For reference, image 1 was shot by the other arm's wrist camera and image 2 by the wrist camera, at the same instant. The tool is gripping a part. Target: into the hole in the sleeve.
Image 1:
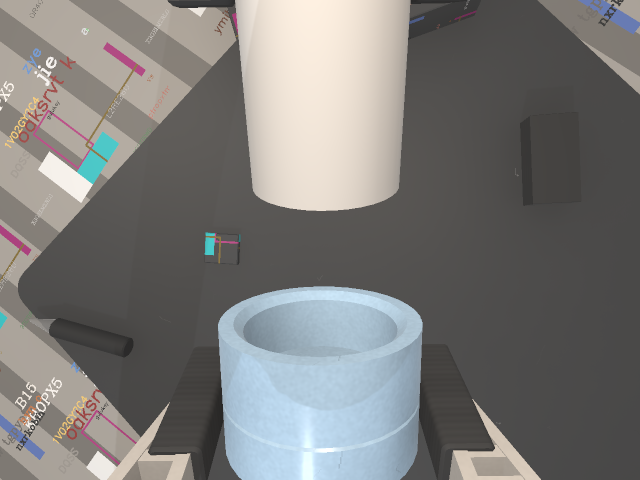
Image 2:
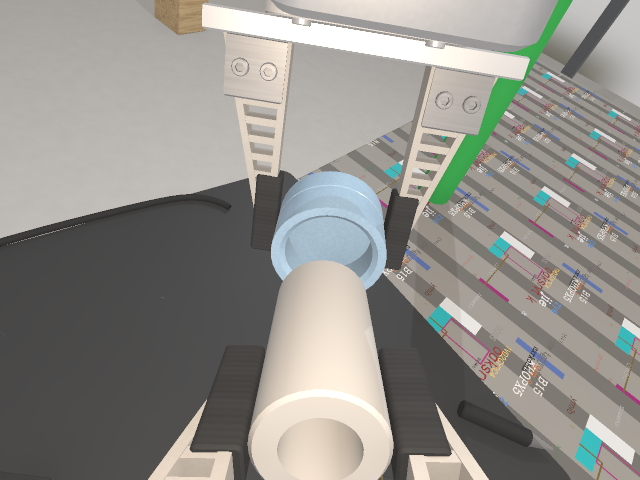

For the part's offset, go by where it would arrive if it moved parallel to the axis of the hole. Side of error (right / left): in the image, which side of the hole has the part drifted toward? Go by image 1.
Right
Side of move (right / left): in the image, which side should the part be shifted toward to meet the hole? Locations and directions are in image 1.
Left
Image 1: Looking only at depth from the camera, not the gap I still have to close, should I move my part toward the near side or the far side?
Toward the far side.
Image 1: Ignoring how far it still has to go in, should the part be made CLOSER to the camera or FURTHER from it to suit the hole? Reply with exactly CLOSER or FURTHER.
FURTHER
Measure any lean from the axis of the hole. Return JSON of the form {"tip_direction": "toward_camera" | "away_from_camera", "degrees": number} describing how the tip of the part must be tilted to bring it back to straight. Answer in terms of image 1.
{"tip_direction": "toward_camera", "degrees": 15}
